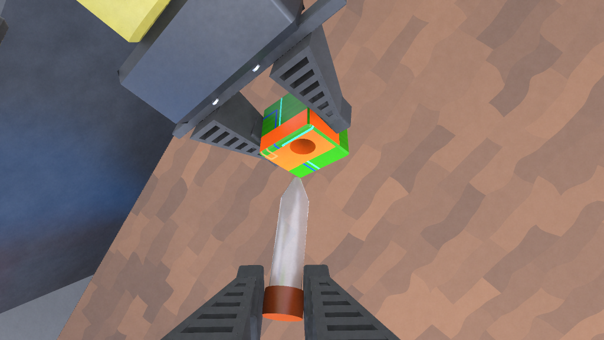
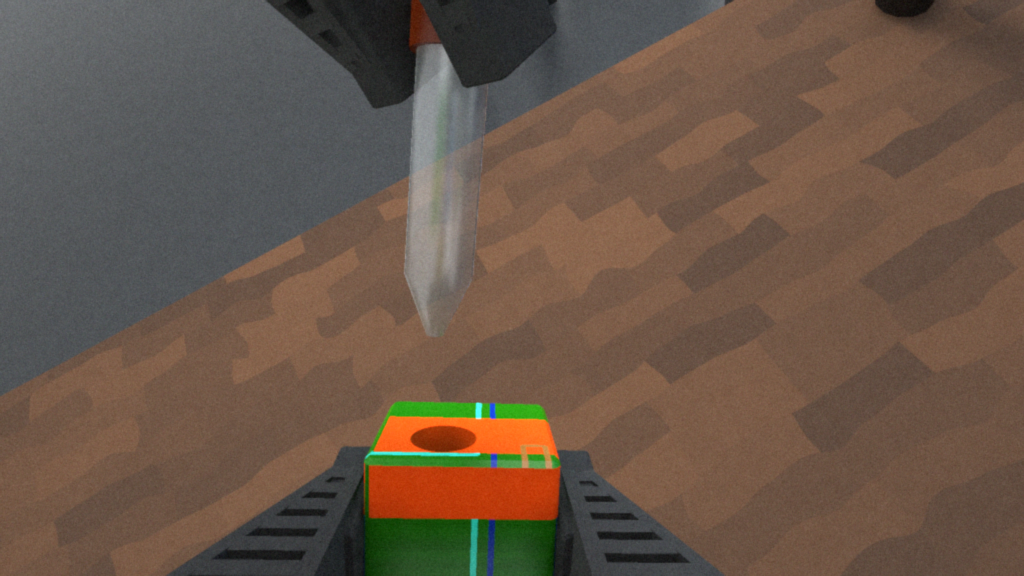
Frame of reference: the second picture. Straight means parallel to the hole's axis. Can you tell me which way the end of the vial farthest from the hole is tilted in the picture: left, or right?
Right
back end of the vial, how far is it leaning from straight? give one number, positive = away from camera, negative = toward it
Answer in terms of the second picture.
-3°
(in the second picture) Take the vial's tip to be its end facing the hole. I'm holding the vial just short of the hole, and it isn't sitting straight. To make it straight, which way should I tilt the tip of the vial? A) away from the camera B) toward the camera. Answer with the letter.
B
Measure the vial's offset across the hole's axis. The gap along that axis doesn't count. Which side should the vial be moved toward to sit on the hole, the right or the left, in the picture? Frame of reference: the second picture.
right
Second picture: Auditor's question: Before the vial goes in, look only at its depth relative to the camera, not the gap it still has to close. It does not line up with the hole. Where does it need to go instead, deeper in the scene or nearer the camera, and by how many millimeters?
Deeper in the scene, 5.4 mm
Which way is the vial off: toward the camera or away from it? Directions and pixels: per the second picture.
Toward the camera, 5.4 mm.
